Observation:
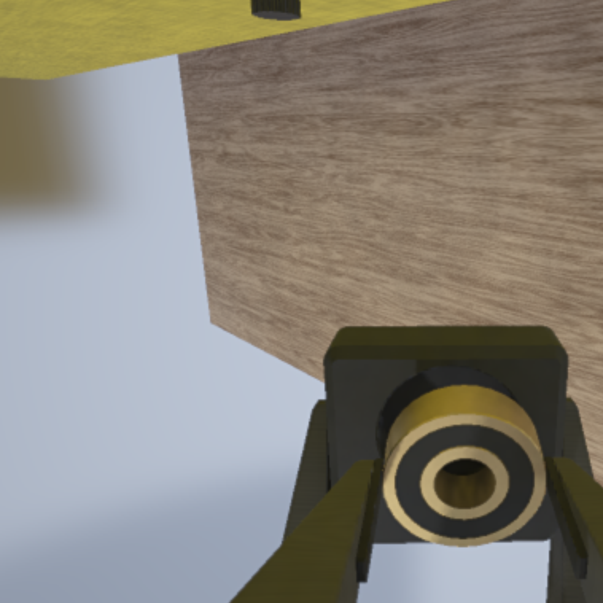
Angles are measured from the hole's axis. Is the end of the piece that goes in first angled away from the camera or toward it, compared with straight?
toward

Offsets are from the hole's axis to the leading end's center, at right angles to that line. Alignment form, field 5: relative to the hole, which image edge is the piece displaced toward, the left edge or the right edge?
Right edge
